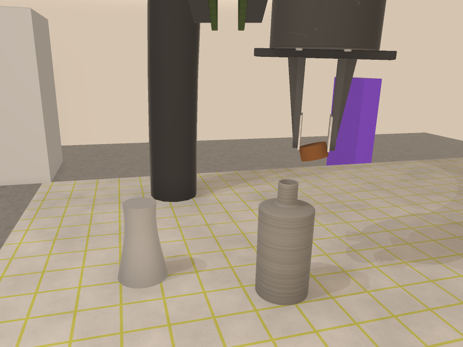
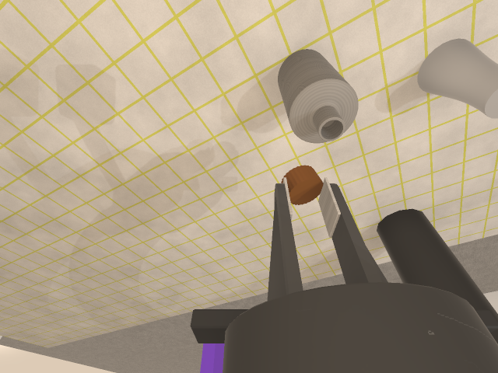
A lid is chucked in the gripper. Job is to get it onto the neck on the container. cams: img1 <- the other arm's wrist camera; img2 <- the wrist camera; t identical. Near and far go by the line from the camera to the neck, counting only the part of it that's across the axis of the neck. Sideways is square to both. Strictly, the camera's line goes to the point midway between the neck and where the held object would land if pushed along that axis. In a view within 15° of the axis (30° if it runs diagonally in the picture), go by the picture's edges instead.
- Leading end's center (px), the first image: (314, 158)
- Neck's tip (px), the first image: (288, 182)
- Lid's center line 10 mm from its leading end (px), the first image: (312, 146)
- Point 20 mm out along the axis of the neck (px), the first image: (290, 156)
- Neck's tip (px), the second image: (332, 130)
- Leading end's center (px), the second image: (297, 179)
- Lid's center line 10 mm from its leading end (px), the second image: (305, 190)
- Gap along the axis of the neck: 14 mm
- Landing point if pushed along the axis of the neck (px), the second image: (294, 164)
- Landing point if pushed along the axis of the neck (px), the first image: (313, 175)
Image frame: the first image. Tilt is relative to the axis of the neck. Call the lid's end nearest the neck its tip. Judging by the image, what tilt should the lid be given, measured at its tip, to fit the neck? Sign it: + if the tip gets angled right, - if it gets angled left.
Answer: -15°
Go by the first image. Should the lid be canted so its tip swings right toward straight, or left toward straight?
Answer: Left
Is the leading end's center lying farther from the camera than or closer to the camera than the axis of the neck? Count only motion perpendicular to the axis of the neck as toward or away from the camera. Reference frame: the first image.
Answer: Farther
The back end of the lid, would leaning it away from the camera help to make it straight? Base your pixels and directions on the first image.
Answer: No
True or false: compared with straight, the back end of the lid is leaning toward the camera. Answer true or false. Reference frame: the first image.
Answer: false
